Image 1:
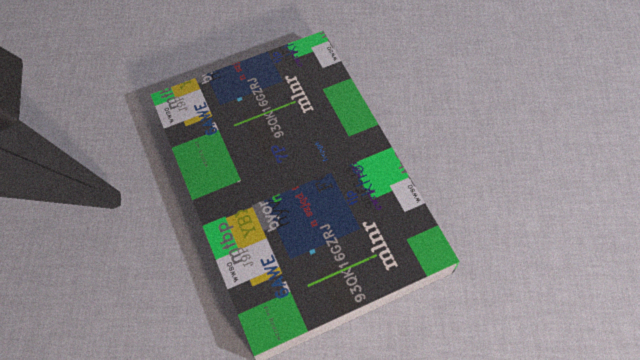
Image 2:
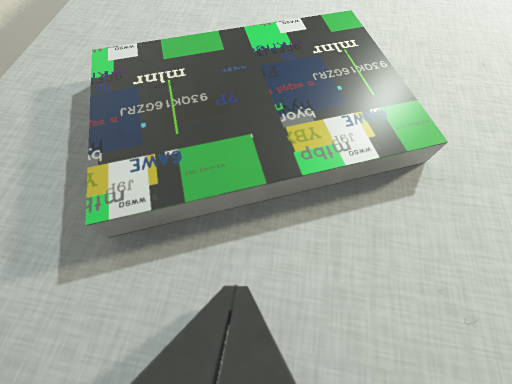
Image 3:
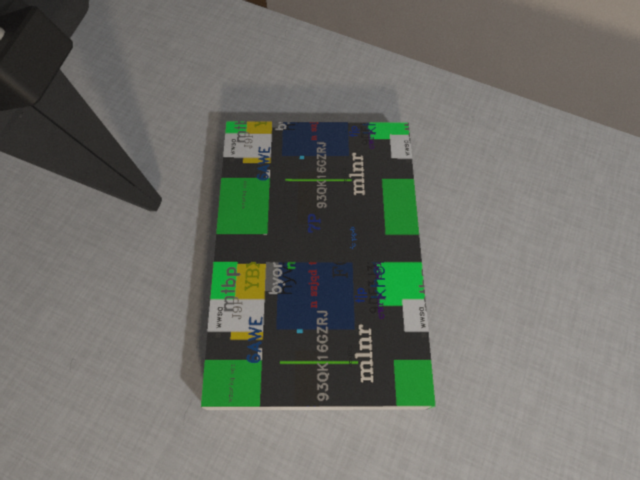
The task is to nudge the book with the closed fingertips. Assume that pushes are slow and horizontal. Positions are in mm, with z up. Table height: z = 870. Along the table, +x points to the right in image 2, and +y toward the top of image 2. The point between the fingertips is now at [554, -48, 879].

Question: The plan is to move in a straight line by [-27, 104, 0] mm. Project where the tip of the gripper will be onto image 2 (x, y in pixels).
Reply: [202, 132]

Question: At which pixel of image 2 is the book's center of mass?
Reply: [251, 103]

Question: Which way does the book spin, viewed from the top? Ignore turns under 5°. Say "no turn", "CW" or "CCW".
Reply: CW

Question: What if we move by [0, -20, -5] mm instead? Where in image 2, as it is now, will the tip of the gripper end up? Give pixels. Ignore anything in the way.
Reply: [235, 333]

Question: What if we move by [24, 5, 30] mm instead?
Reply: [289, 270]
